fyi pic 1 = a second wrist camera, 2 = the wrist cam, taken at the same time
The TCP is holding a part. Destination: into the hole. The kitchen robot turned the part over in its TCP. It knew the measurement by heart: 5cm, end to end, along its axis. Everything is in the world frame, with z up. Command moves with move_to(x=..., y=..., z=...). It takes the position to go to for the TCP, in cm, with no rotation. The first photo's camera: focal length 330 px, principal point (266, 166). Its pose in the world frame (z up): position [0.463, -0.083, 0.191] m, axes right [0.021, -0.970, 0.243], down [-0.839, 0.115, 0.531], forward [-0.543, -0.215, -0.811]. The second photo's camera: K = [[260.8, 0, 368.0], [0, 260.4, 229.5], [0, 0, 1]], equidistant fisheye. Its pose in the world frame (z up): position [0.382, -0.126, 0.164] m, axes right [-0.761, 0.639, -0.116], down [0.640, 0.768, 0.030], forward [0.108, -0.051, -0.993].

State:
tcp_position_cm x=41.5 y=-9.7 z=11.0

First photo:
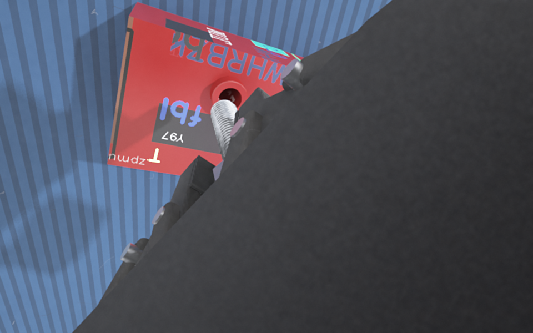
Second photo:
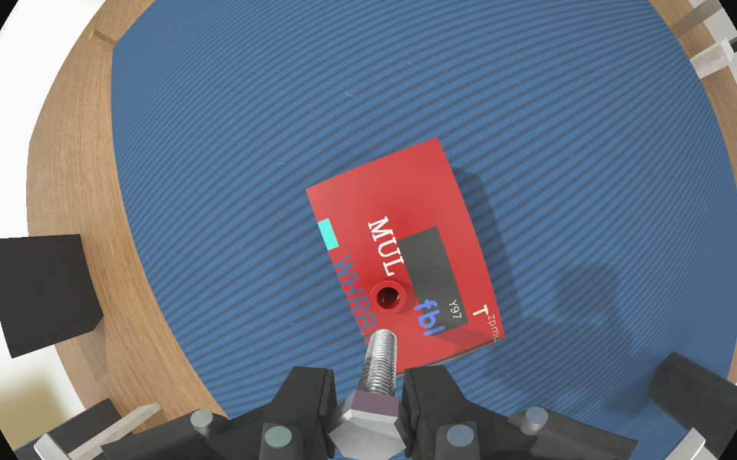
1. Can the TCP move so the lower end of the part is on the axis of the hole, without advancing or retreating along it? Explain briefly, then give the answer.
Now at x=41.5 y=-9.7 z=11.0
Move by x=-0.6 y=-0.6 z=0.0
x: 41.5 - 0.6 = 40.9
y: -9.7 - 0.6 = -10.3
z: 11.0 + 0.0 = 11.0
=> move_to(x=40.9, y=-10.3, z=11.0)
